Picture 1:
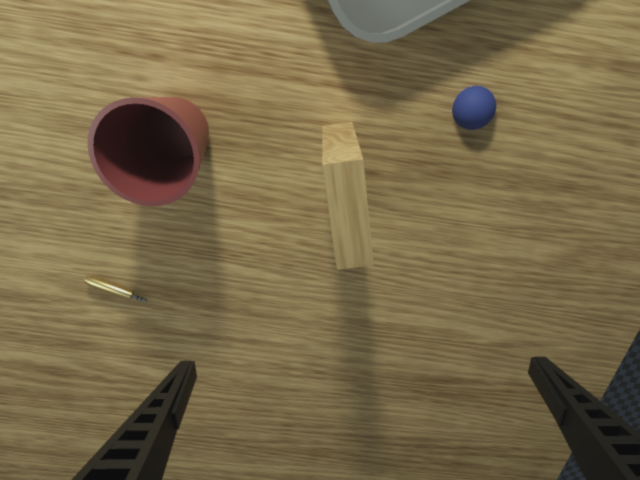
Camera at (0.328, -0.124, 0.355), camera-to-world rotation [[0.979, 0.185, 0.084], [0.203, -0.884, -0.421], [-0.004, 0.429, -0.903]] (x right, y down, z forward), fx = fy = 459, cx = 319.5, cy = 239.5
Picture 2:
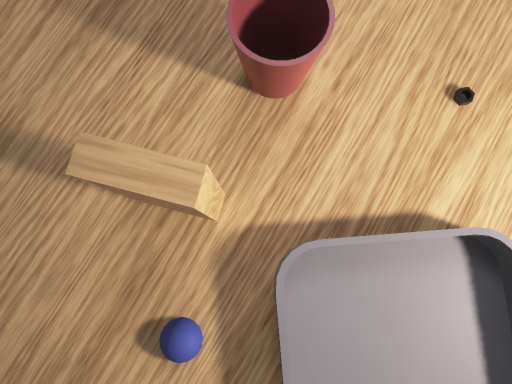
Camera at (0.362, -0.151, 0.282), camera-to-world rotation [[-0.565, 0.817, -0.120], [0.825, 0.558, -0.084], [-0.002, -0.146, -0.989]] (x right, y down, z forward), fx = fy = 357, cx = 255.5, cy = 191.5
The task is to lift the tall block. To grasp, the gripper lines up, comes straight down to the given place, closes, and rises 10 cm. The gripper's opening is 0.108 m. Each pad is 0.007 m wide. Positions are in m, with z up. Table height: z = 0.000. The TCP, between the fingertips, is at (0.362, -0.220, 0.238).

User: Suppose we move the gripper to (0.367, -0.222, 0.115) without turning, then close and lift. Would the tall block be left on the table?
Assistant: Yes

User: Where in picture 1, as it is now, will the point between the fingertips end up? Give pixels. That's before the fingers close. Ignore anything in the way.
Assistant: (352, 224)

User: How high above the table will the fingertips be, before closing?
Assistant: 0.115 m
